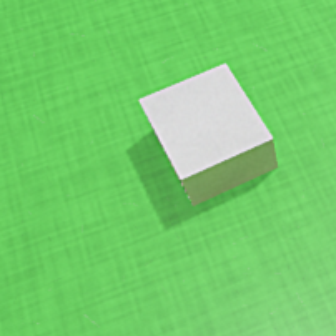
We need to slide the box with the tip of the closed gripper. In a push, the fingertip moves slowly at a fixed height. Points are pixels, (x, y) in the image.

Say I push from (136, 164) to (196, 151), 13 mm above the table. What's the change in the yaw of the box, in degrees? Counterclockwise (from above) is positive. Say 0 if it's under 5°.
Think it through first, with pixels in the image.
In the image, it goes mostly right.
The center of mass is at (209, 134).
The push's line passes below the center of mass.
Pushing right, below the center of mass, turns it counterclockwise.
Answer: 13
